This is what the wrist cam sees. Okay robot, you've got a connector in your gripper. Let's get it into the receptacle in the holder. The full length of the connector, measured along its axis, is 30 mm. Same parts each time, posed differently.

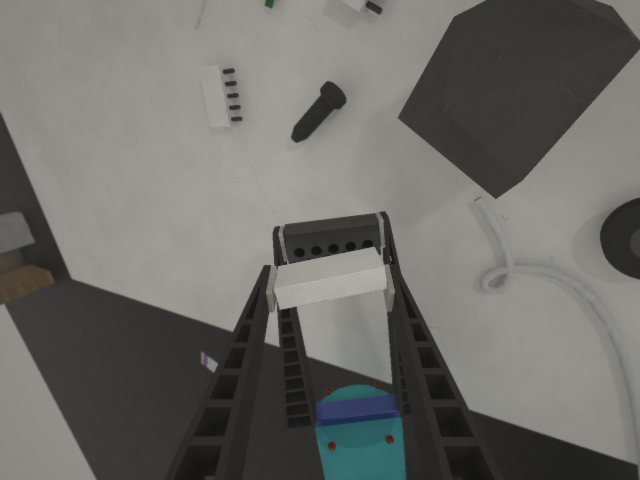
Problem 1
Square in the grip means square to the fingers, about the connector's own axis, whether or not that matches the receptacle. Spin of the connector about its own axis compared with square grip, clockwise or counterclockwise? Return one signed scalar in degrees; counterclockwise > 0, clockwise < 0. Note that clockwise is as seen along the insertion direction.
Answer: +10.5
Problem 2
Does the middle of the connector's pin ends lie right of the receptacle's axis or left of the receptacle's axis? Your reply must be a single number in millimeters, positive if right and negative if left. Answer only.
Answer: -3
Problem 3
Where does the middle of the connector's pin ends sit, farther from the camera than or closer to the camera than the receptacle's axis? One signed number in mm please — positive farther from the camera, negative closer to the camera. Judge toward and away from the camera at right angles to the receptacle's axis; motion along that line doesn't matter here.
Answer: 0
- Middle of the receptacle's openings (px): (333, 249)
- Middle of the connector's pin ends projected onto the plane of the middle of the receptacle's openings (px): (326, 249)

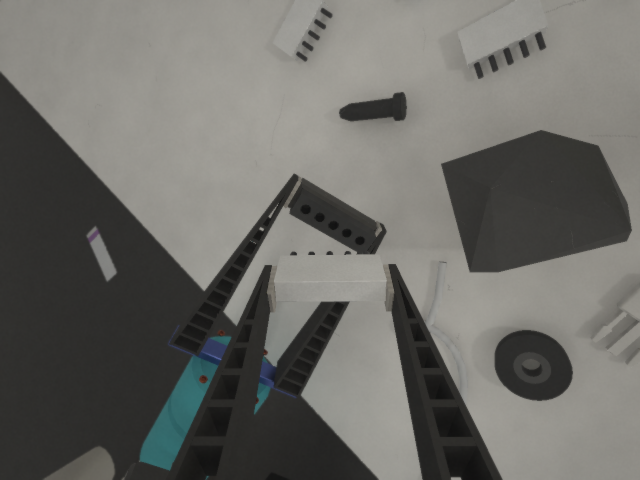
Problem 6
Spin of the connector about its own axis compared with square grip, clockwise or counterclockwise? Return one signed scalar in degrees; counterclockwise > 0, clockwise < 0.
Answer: 0.0
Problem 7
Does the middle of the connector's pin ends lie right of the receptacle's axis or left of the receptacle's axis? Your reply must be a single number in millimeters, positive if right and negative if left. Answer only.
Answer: -3
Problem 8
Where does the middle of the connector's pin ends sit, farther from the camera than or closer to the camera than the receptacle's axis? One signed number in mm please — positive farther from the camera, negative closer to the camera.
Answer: +4
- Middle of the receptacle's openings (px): (333, 226)
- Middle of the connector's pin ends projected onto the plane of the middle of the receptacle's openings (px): (328, 233)

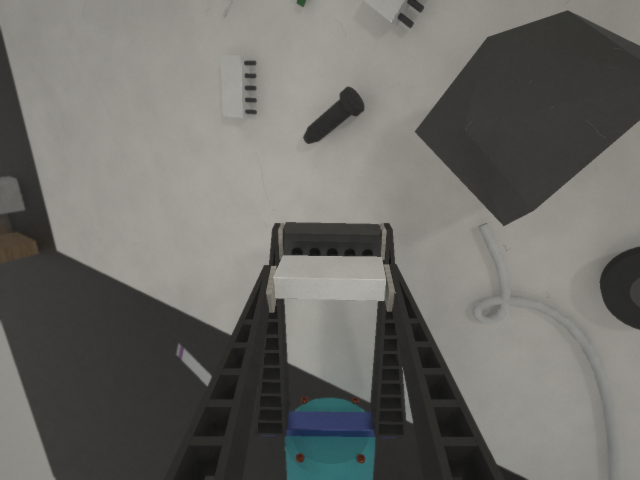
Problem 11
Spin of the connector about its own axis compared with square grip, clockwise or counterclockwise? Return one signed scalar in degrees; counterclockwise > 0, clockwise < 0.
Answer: 0.0
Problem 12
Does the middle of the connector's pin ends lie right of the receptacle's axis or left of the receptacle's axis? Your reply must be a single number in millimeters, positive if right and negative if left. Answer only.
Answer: 0
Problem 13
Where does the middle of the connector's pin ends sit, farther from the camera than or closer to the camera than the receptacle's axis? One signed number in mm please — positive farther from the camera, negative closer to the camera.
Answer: 0
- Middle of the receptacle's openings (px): (332, 253)
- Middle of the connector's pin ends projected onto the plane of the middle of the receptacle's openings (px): (332, 254)

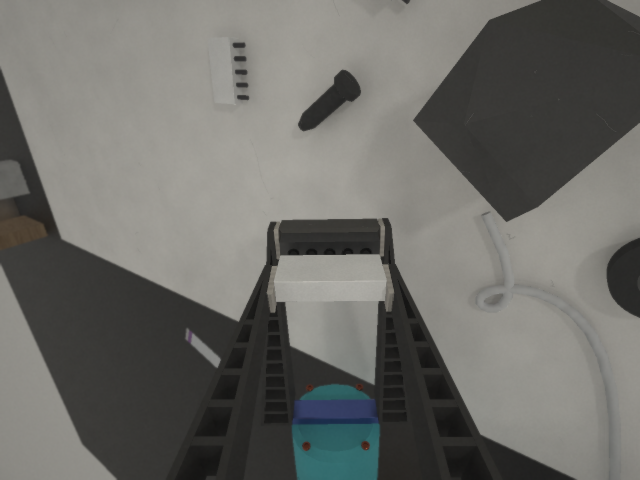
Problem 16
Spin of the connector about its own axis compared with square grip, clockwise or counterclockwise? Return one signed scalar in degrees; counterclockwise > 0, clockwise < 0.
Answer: 0.0
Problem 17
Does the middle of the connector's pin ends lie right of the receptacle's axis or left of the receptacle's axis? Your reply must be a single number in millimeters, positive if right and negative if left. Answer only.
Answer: 0
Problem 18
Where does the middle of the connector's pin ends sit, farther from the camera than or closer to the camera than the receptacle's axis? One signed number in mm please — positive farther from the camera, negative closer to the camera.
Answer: 0
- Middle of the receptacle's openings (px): (329, 253)
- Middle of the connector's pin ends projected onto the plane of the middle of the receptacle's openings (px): (329, 253)

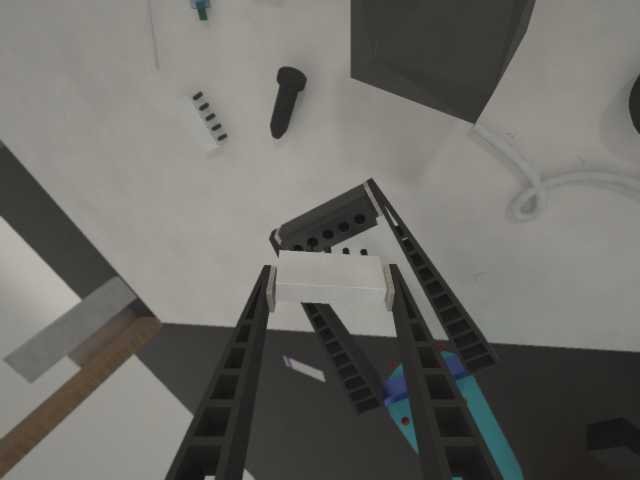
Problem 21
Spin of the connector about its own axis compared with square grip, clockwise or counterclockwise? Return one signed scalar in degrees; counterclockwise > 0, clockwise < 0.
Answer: -6.9
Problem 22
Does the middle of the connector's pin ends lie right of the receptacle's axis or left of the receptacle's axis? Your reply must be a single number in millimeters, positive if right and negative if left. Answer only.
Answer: 0
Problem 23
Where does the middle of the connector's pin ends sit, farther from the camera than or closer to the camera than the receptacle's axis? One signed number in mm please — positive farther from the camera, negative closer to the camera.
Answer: +4
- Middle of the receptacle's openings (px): (328, 235)
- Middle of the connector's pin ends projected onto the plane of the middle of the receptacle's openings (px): (327, 242)

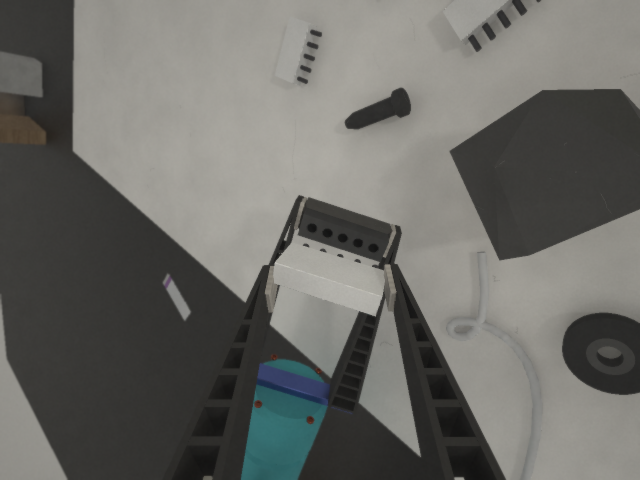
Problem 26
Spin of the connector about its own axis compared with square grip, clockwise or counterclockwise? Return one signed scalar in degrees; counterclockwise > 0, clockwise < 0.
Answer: -13.6
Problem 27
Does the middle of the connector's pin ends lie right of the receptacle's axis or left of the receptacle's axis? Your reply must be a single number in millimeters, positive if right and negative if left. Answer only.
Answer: 0
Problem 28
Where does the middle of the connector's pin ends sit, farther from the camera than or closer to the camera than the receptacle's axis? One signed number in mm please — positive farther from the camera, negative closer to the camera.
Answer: 0
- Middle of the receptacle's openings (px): (342, 238)
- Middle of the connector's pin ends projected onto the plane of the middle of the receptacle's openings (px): (343, 238)

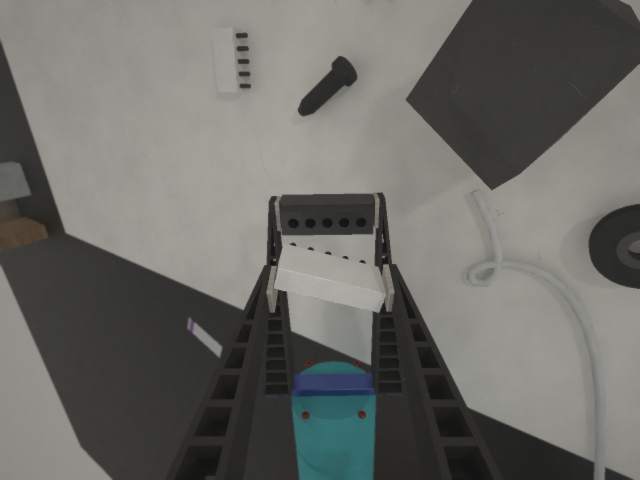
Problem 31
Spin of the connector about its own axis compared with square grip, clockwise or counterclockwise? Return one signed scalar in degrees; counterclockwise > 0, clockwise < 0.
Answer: -17.2
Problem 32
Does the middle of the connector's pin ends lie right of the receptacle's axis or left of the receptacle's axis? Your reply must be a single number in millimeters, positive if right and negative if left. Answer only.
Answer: 0
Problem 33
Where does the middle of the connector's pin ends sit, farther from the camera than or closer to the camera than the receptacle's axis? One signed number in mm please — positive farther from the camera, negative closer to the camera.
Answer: +9
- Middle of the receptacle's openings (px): (327, 223)
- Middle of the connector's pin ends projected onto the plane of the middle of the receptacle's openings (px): (327, 239)

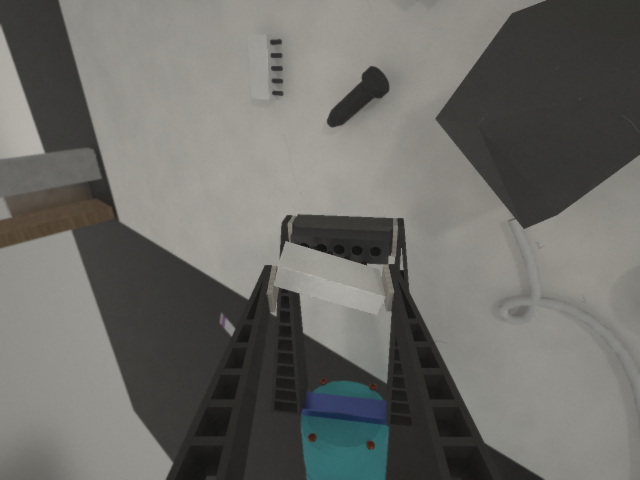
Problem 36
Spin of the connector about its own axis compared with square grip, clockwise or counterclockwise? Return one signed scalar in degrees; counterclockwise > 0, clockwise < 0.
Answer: -19.6
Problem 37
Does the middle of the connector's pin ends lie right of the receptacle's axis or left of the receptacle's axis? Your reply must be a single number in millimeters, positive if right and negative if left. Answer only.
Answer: -4
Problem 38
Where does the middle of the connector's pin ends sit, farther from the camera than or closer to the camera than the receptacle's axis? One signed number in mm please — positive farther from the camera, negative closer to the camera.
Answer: +2
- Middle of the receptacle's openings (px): (339, 250)
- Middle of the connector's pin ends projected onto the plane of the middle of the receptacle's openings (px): (330, 251)
